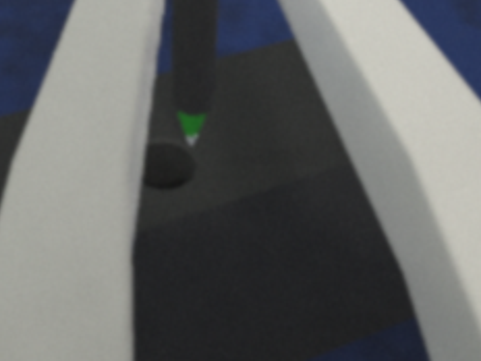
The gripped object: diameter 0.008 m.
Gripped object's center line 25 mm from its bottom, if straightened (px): [193, 22]
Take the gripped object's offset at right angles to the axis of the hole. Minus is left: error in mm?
5.1 mm
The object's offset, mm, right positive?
5.1 mm
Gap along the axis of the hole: 5.6 mm
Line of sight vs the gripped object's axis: 40.1 deg
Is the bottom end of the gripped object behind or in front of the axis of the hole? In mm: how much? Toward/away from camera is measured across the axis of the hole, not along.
In front, 1.2 mm
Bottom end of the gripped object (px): [191, 142]
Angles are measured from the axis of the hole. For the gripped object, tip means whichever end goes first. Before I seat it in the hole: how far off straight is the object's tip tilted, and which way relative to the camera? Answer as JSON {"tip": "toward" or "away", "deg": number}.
{"tip": "away", "deg": 10.4}
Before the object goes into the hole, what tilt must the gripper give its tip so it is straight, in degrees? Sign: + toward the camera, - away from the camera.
+10.4°
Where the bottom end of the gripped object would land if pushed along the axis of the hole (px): [190, 168]
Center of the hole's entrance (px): [163, 163]
